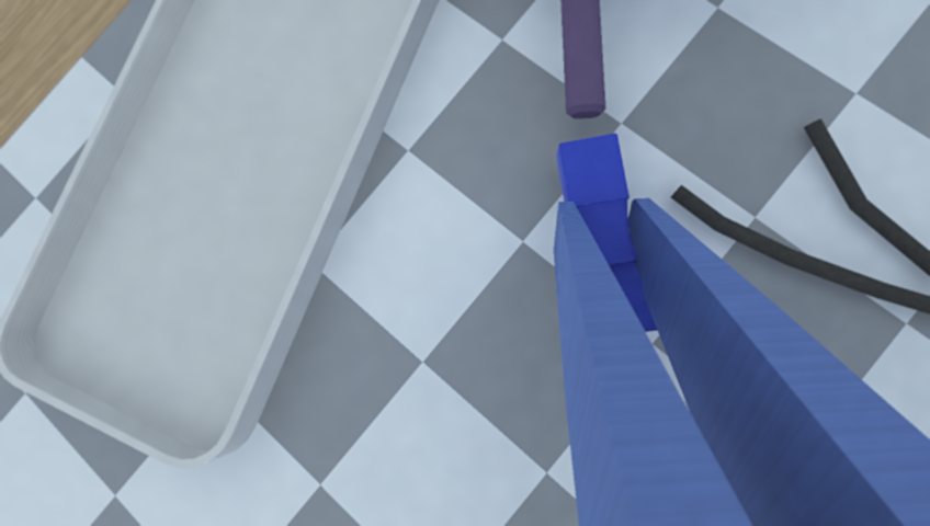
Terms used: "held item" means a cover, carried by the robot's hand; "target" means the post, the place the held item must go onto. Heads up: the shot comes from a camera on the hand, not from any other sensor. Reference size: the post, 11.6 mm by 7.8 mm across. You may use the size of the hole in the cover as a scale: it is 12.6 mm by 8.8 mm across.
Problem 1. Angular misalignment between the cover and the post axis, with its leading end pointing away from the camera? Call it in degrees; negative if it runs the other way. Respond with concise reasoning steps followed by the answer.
Leading end at (585, 145)
30 mm back along its center line: (603, 243)
If it were straight, that would be at (590, 244)
The difference has a component of 1.0 px further from the camera
At about 0.6 px/mm, that's 1.0 / 0.6 = 1.7 mm
Its tail end leans asin(1.7 / 30) = 3° that way, so its leading end points nearer to the camera
Answer: -3
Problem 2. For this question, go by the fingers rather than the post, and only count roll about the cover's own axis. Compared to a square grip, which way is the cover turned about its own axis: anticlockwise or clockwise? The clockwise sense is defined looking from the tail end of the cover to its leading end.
anticlockwise
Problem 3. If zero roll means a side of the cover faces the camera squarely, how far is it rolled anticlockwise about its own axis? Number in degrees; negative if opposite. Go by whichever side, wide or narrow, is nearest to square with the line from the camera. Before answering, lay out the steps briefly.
Across its leading end, its midline runs from (557, 150) to (613, 140)
Square to the camera, that would run from (557, 151) to (614, 138)
So it's rolled about 10° clockwise
Answer: -10
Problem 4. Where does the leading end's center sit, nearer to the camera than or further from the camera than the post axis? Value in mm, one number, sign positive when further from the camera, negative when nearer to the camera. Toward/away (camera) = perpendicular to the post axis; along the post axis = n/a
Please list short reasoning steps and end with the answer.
Leading end at (585, 145), post at (586, 115)
Gap along the axis ≈ 8.3 mm
Pushed straight on, it lands at (583, 118)
Its miss has a component of 3.5 px further from the camera
Scale that way ≈ 1.42 px/mm
Offset = 3.5 / 1.42 = 2.5 mm
Answer: 2.5
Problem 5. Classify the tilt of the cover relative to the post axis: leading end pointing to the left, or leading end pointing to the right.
left
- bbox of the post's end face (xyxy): [571, 111, 600, 118]
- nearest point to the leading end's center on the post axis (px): (587, 141)
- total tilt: 8°
